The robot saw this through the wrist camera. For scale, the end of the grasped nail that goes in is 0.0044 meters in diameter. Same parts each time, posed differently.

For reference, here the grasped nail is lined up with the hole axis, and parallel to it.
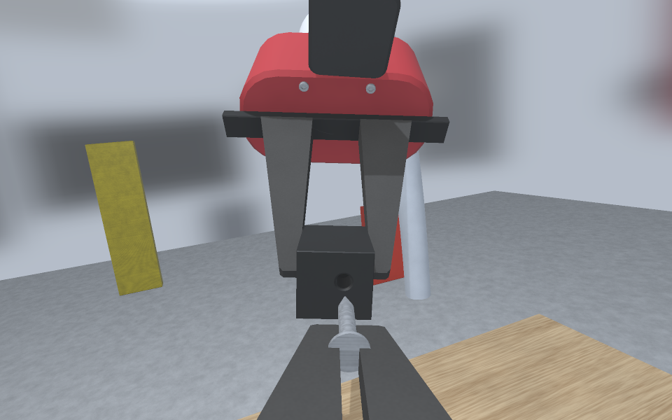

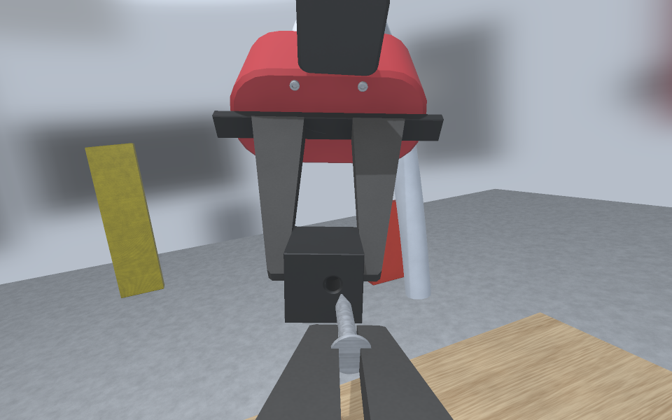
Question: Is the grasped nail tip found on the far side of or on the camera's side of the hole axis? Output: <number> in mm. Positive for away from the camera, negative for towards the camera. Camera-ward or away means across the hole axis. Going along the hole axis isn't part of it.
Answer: -0.3
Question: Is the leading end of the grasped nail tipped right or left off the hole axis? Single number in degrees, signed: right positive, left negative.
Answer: -3
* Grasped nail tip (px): [341, 295]
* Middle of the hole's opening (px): [332, 284]
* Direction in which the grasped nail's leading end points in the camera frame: [-0.06, -0.27, 0.96]
